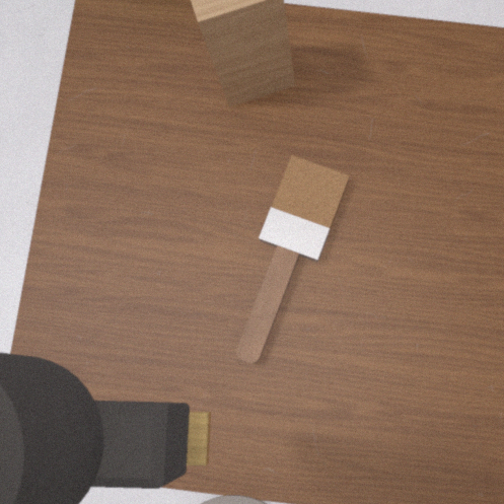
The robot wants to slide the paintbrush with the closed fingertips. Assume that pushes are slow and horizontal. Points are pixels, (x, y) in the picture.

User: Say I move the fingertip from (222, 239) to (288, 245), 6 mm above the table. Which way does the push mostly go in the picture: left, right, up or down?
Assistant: right

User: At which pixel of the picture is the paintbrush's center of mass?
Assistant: (291, 244)

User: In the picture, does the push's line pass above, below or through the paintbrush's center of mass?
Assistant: Through it

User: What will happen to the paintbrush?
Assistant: It slides along with almost no turn.
